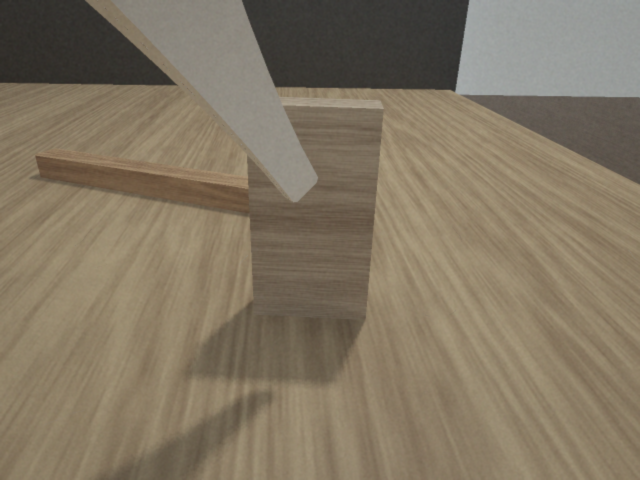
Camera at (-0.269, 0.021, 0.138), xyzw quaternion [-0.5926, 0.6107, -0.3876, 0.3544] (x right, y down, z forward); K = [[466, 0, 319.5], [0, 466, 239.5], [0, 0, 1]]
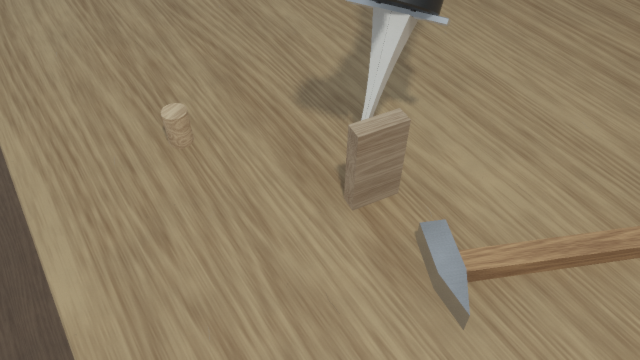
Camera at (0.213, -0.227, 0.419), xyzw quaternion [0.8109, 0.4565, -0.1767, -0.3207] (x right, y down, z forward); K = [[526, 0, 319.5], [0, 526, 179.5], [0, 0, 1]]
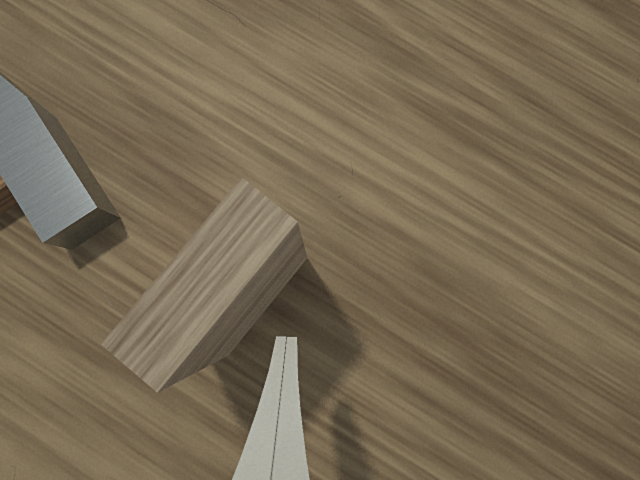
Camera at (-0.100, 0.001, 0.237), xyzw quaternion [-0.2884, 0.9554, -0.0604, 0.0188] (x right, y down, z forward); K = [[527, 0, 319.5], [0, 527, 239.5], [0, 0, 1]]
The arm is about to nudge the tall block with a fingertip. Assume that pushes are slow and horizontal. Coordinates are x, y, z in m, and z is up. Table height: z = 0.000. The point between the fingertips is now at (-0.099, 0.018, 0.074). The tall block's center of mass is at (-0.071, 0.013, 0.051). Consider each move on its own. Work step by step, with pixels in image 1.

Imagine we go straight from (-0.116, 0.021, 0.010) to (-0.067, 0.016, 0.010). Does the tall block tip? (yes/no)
Center of mass: (312, 214)
Path: (294, 348) to (303, 286)
The push is 0.010 m up, and the edge of the base is 0.010 m past the center of mass.
Tipping takes table friction over about 1.0, and most tables have less.
Answer: no

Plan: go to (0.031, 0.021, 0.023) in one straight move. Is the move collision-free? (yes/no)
Path of the gripper's tip: (303, 190) to (294, 193)
Height above the table: 0.074 m to 0.023 m
After 0.015 m, a finger hits the tall block at (307, 174).
Answer: no
